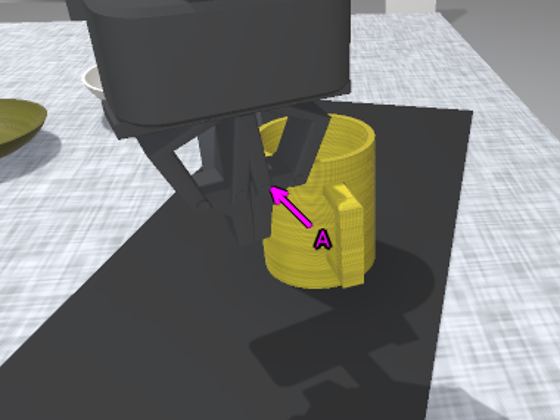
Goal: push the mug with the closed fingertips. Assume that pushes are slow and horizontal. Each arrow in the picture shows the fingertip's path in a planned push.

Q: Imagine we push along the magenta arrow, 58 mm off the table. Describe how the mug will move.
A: It slides, and turns clockwise by about 20° (seen from above).
